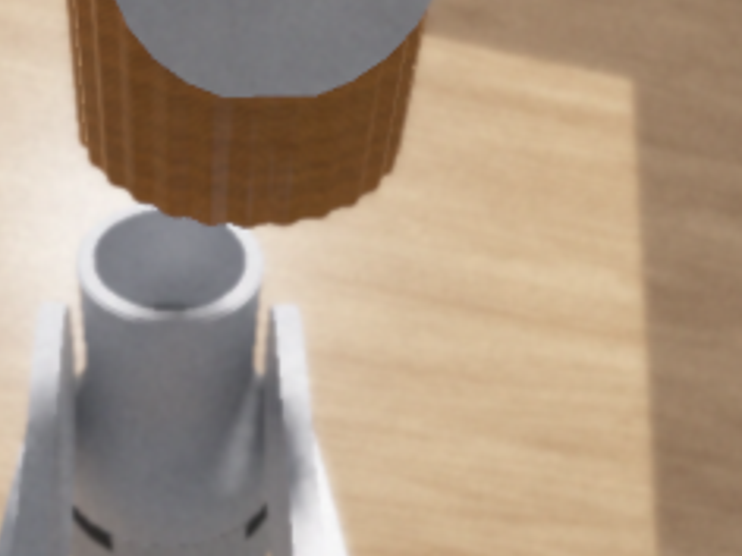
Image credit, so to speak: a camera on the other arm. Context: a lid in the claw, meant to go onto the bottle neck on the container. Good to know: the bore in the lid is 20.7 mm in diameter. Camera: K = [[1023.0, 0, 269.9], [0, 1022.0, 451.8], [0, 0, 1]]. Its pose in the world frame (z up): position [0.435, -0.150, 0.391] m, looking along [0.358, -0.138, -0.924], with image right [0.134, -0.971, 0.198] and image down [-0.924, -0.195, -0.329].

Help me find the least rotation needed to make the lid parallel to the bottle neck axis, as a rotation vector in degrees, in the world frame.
[0, -1, 0]
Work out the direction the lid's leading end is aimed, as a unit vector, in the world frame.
[-0.32, -0.16, -0.93]
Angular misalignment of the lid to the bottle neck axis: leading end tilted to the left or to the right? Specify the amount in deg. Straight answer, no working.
0°
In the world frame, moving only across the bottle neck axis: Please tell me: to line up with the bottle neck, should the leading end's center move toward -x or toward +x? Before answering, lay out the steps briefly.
Move to the right ≈ -5.8 mm, along [0.14, -0.98, 0.12]
Move away from the viewer ≈ 10.1 mm, along [0.94, 0.09, -0.32]
x: -5.8 × 0.14 + 10.1 × 0.94 = 8.7 mm
Answer: +x
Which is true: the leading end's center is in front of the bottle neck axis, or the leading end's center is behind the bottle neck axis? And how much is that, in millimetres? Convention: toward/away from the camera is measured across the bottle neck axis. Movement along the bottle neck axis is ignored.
10.1 mm in front
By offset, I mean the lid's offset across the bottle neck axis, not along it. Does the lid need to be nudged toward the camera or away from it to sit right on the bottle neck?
Away from it
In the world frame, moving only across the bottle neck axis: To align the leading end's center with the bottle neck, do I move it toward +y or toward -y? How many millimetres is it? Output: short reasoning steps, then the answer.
Move to the right ≈ -5.8 mm, along [0.14, -0.98, 0.12]
Move away from the viewer ≈ 10.1 mm, along [0.94, 0.09, -0.32]
y: -5.8 × -0.98 + 10.1 × 0.09 = 6.6 mm
Answer: 6.6 mm +y
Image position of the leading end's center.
[240, 125]
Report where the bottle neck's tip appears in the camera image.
[170, 257]
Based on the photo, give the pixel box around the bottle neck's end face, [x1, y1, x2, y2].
[74, 198, 263, 323]
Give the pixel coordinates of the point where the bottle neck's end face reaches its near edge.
[166, 323]
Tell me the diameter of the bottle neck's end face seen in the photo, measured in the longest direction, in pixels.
189
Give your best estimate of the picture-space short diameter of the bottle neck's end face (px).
125
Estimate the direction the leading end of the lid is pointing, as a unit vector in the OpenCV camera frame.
[-0.07, 0.63, 0.77]
